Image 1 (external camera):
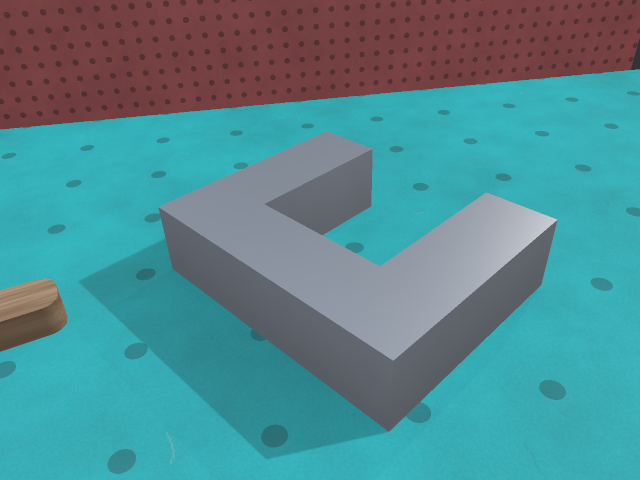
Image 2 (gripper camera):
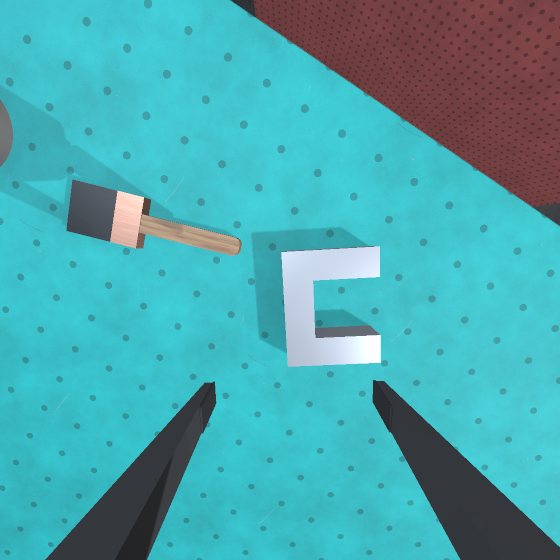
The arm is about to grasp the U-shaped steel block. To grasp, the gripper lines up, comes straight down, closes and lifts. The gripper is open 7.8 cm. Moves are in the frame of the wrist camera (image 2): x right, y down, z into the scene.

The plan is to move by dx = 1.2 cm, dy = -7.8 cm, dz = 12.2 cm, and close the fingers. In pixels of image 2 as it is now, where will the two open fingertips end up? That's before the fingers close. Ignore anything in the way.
(259, 258) and (338, 256)

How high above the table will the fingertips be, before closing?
1.1 cm

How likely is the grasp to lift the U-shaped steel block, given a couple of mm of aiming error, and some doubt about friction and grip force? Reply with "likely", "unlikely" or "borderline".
unlikely

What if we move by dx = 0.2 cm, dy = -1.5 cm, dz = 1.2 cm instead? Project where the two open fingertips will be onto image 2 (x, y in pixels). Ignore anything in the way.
(225, 354) and (368, 352)

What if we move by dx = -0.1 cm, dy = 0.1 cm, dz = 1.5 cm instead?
(220, 383) and (361, 381)
